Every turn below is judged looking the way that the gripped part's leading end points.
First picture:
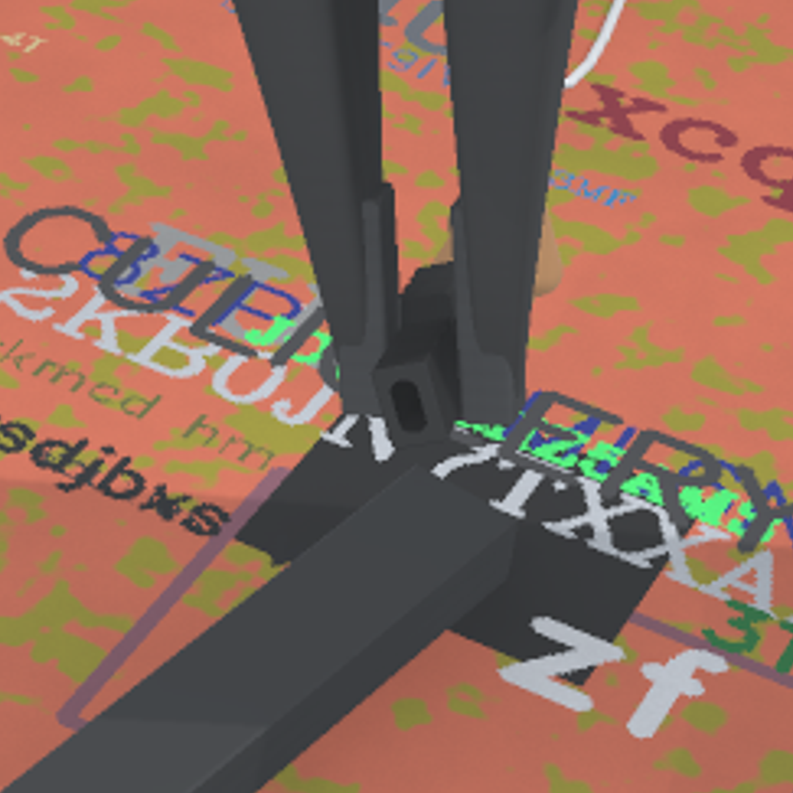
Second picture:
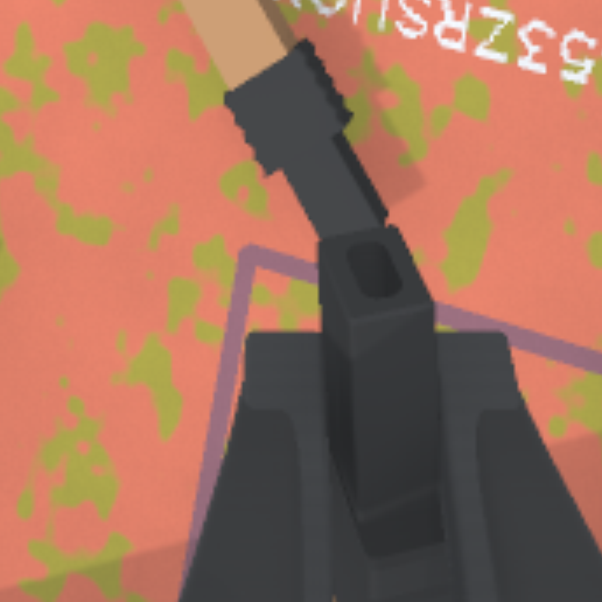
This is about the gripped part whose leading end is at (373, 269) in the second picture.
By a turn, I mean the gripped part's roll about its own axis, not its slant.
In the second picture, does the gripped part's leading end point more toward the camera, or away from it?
toward
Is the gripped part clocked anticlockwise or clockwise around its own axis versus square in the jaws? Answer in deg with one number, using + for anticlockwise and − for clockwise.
-13
